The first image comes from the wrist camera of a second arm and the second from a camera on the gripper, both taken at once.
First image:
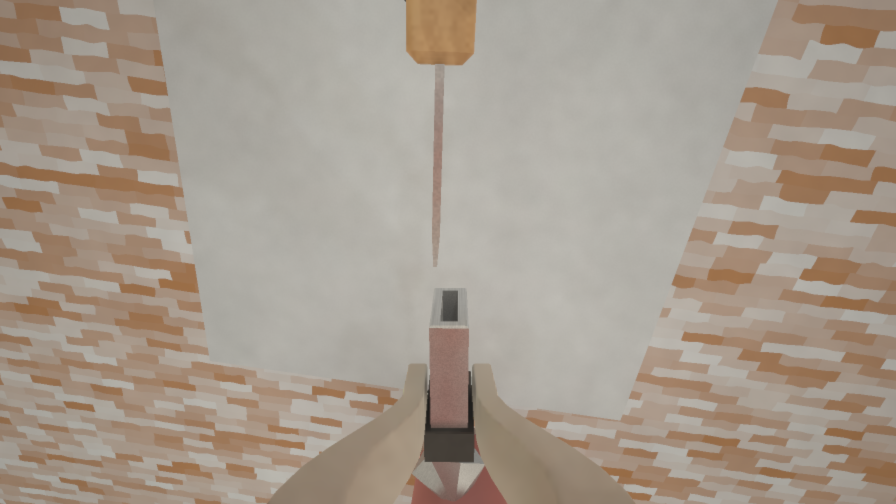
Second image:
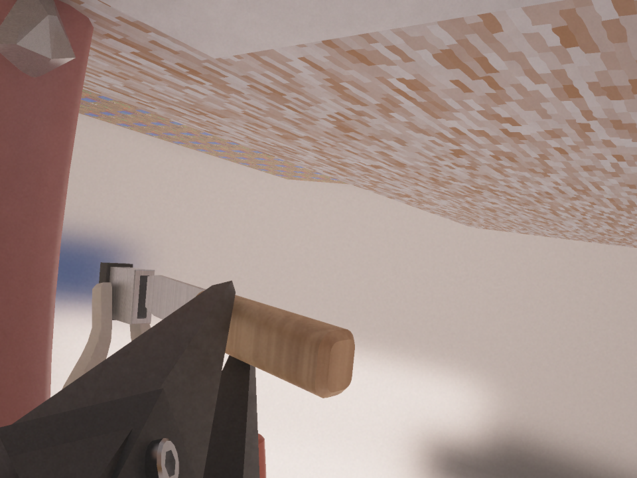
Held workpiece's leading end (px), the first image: [435, 256]
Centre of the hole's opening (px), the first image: [449, 304]
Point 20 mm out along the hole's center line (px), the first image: [449, 220]
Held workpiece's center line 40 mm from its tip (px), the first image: [439, 67]
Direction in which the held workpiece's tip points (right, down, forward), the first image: [-0.03, 0.92, 0.39]
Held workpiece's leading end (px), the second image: [147, 291]
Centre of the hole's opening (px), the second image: [143, 296]
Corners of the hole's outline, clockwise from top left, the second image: [140, 275], [149, 275], [146, 318], [137, 318]
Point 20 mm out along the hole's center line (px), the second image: [166, 301]
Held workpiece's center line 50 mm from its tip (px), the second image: [222, 320]
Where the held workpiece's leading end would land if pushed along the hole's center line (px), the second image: [135, 289]
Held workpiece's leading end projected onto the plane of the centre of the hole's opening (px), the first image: [435, 299]
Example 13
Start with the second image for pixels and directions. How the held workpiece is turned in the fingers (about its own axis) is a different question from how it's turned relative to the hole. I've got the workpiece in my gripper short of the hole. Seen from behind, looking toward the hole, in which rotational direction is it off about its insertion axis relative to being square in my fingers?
Clockwise
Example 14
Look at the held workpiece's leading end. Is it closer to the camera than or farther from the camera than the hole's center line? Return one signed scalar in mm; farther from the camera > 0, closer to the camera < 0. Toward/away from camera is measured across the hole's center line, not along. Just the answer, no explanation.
-4
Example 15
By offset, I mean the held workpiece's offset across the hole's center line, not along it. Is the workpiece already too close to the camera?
Yes
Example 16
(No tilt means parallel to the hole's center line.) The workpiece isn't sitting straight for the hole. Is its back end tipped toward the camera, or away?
Away
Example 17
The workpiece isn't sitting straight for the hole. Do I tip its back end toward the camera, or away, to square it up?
Toward
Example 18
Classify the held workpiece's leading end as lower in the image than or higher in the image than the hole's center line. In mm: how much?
Higher, 2 mm
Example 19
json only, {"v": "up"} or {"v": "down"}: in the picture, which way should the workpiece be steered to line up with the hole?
{"v": "down"}
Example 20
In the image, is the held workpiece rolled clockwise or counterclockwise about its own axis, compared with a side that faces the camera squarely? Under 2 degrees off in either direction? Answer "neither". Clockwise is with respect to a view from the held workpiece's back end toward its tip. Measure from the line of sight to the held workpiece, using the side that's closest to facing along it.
Counterclockwise
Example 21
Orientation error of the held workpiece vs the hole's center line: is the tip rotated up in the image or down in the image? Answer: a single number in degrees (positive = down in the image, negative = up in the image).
-5
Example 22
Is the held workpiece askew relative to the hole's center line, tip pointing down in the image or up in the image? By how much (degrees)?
Up, 5 degrees
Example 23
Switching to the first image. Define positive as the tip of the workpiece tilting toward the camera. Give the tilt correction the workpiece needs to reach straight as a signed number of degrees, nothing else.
6
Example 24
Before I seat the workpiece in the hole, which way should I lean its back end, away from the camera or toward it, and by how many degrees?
Away from the camera, by 6 degrees.
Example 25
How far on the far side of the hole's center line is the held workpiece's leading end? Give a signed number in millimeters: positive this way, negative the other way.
3
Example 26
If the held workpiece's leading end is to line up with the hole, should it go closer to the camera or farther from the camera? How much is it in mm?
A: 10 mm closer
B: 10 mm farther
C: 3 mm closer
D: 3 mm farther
C
